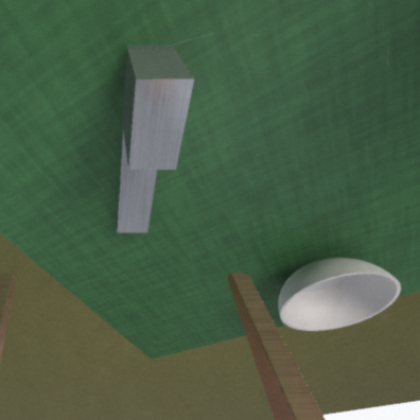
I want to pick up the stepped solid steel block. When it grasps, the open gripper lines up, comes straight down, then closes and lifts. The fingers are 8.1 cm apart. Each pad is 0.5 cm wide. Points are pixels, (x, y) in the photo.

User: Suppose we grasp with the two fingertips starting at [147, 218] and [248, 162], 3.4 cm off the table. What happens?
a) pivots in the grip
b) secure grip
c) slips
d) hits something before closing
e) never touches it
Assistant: e
